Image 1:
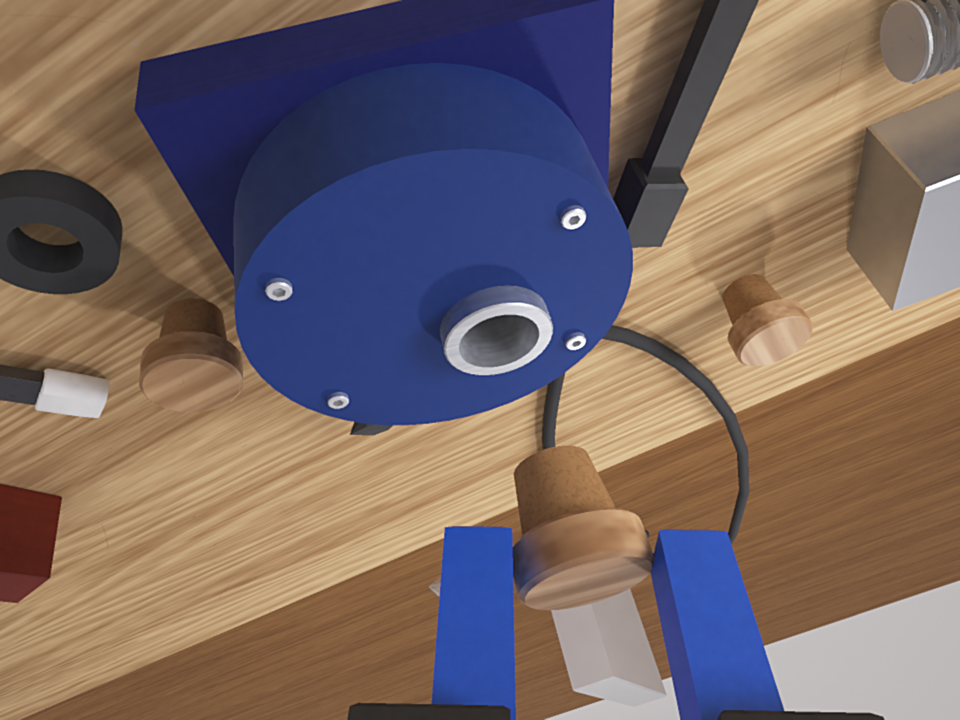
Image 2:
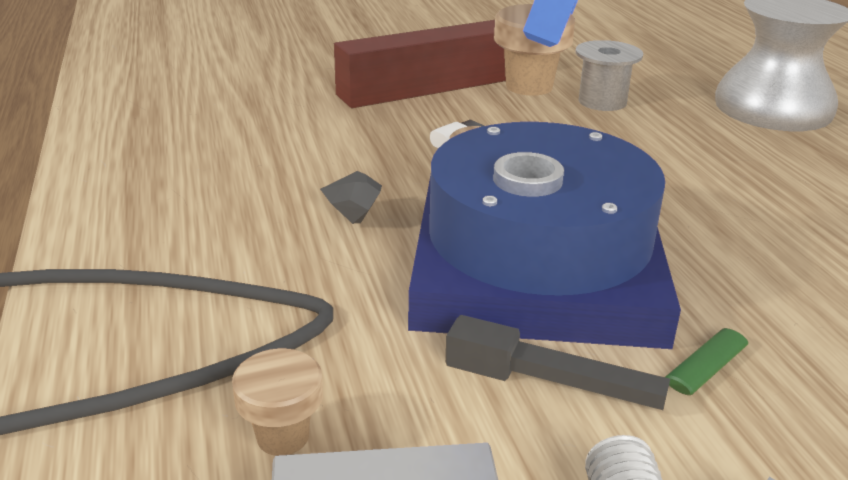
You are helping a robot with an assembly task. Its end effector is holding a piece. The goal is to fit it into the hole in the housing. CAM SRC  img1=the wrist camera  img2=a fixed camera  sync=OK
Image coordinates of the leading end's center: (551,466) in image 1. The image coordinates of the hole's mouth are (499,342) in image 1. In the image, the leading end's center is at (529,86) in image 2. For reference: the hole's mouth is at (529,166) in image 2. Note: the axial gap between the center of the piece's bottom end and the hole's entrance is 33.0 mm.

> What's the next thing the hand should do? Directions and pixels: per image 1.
Shift the piece 3.0 mm left and 3.0 mm towards the camera. Then guide it straight in.
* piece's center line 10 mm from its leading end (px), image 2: (531,59)
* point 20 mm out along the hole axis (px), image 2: (533,117)
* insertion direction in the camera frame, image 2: [-0.02, 0.85, 0.52]
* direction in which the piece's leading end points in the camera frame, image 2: [-0.02, 0.85, 0.52]
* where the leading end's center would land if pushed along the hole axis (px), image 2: (522,170)
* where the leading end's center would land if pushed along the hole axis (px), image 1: (513,345)
